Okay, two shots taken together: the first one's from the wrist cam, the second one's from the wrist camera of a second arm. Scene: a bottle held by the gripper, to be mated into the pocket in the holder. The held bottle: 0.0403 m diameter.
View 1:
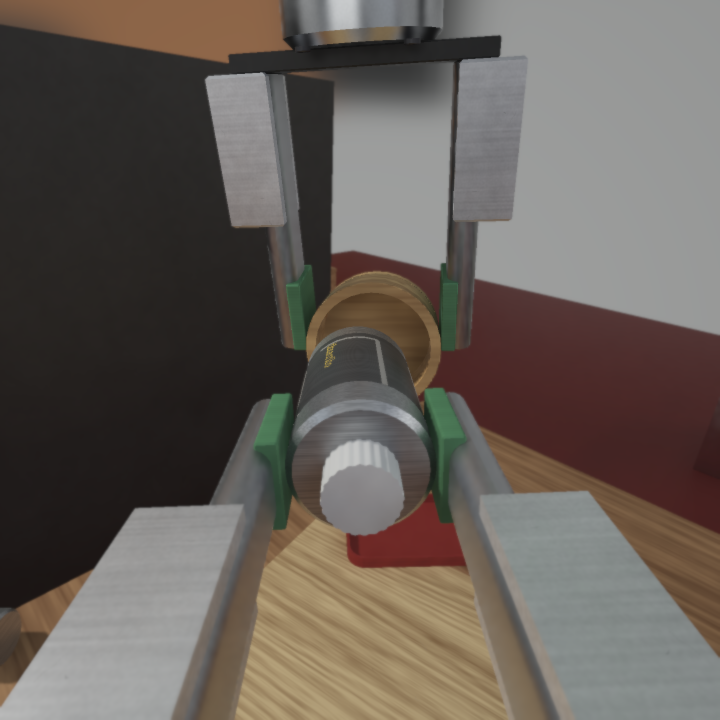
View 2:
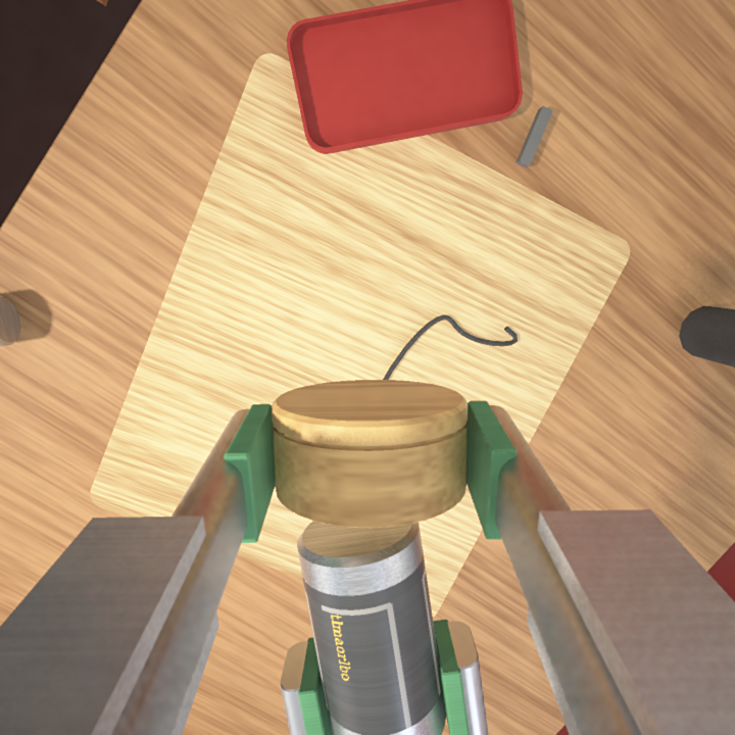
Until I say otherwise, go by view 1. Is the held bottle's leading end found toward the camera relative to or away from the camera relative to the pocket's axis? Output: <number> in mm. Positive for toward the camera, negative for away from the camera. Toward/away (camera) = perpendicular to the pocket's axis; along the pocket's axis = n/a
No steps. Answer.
-5.6
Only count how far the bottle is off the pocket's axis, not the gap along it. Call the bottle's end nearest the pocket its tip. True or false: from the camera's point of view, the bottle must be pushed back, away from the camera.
False
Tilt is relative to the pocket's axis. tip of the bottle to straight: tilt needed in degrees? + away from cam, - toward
-3°
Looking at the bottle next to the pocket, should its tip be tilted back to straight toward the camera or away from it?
Its tip should be tilted back toward the camera.
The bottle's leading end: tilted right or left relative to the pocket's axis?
left
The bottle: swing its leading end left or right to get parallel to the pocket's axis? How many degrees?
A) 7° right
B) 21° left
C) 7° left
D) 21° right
A
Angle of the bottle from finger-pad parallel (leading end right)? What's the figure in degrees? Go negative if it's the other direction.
0
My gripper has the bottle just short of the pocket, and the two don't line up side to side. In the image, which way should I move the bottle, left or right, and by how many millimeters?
Right, 3.1 mm
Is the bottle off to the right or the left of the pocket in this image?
The left
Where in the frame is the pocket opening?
(372, 349)
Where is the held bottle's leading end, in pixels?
(357, 373)
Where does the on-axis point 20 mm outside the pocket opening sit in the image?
(367, 366)
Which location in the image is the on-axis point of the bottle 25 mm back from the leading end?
(358, 398)
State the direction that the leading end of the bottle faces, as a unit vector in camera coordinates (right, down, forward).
[-0.02, -0.33, 0.94]
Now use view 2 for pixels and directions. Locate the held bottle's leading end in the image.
(357, 526)
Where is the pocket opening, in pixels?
(370, 483)
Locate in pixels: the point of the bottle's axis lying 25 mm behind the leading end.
(368, 596)
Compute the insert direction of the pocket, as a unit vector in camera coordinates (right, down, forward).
[-0.02, -0.99, -0.16]
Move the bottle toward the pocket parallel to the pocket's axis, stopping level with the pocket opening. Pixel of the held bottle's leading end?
(356, 478)
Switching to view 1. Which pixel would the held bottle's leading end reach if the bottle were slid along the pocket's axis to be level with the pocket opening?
(362, 359)
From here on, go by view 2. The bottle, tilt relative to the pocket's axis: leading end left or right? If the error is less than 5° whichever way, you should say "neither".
left
